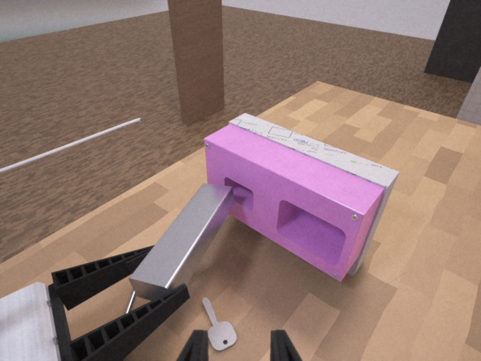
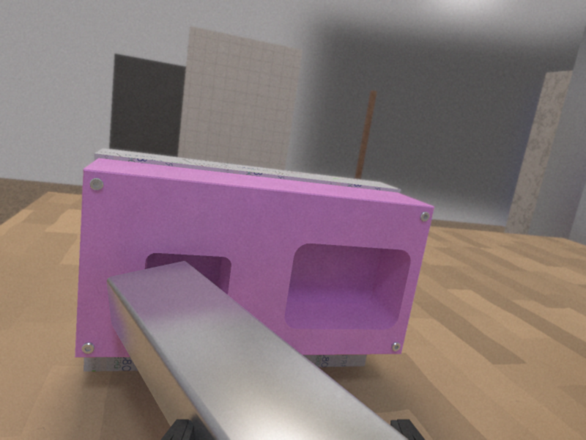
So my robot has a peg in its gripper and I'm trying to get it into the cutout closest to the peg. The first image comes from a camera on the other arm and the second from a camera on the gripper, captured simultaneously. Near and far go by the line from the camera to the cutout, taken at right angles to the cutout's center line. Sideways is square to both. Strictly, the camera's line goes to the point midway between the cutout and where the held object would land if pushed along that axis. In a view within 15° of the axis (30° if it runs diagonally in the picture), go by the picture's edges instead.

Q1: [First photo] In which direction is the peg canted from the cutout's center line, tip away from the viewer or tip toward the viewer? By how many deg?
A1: 14.1° away
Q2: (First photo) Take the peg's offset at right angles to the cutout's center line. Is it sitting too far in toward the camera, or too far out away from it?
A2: Too far out away from it
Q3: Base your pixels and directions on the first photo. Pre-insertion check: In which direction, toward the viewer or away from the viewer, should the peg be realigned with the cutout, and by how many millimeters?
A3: Toward the viewer, 9.5 mm
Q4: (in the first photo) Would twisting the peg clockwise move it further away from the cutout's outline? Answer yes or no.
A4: No
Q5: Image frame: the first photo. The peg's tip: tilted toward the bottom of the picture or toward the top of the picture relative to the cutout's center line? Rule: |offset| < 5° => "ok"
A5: up
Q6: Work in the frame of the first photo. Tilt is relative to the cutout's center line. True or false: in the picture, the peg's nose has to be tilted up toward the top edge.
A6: False
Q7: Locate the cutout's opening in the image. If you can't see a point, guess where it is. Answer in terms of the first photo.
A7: (238, 193)
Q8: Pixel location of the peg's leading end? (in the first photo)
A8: (218, 193)
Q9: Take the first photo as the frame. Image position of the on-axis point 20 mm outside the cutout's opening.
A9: (225, 203)
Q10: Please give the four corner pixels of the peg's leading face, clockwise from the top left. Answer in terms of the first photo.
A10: (201, 183), (232, 186), (235, 204), (205, 200)
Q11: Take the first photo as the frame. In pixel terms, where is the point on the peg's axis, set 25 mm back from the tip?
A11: (208, 208)
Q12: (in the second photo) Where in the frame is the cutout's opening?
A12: (187, 282)
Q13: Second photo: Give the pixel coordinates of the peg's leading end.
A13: (151, 293)
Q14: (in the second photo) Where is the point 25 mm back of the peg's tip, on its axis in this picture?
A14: (172, 317)
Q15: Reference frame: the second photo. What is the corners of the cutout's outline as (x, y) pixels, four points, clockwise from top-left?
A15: (146, 252), (232, 257), (225, 310), (141, 308)
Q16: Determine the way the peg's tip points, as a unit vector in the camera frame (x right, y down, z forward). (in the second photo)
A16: [-0.58, -0.23, 0.79]
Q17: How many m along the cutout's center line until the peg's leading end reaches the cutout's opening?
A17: 0.0132 m
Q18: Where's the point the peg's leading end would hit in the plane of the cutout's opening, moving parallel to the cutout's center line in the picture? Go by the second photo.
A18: (152, 281)
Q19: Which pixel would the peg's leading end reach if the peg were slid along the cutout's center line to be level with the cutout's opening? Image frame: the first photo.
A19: (227, 187)
